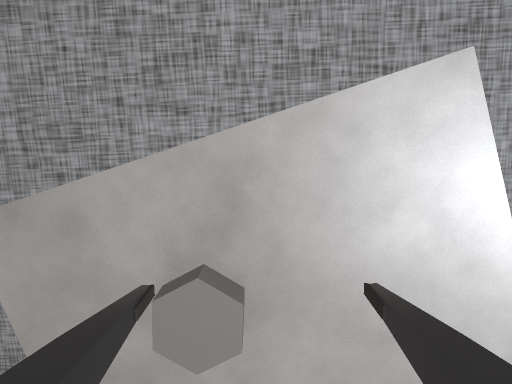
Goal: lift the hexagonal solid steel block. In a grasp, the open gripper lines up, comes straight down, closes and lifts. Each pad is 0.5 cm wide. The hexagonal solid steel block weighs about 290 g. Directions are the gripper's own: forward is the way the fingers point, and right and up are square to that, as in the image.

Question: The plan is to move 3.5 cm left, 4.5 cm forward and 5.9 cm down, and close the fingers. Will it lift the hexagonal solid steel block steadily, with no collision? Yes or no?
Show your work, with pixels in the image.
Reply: Open fingertips: (125, 352) and (272, 351)
Their height above the table: 0.5 cm
Way in: clear.
The fingers overlap it by 1.4 cm from their tips.
They meet a corner or a slope.
That's too steep for friction to hold.
Answer: No

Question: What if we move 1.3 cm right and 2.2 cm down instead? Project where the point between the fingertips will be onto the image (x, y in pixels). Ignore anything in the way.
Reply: (291, 338)

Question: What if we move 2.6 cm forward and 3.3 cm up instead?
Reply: (258, 198)
